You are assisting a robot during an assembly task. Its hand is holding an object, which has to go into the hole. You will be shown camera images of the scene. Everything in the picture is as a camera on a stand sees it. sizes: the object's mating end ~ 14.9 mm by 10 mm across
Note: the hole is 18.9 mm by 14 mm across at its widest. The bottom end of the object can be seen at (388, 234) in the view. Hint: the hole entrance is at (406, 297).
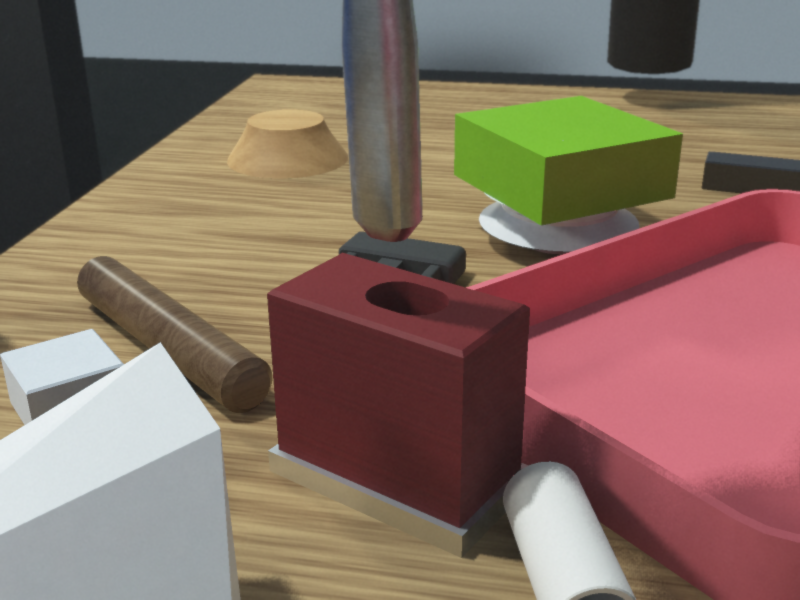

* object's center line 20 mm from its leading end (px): (384, 141)
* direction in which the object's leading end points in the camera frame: [0.03, 0.87, 0.49]
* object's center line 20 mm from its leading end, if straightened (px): (387, 139)
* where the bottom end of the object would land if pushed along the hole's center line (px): (389, 303)
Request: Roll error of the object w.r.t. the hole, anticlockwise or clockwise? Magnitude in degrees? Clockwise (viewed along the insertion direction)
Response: 6° anticlockwise
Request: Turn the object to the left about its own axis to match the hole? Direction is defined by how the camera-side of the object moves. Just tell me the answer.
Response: yes
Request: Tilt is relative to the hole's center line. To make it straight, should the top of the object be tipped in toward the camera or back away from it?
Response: It should be tipped 3 degrees back away from the camera.
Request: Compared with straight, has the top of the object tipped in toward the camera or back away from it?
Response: It has tipped 3 degrees in toward the camera.
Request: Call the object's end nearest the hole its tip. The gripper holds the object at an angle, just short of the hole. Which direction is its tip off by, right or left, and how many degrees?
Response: Right, 2 degrees
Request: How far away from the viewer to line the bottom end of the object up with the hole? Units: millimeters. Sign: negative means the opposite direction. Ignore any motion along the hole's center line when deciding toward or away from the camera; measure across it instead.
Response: 2.5
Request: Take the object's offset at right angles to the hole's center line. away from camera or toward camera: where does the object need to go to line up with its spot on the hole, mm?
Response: away from camera, 2.5 mm
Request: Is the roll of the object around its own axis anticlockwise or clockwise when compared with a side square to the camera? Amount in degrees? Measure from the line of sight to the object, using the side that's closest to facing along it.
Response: 31° clockwise
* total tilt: 3°
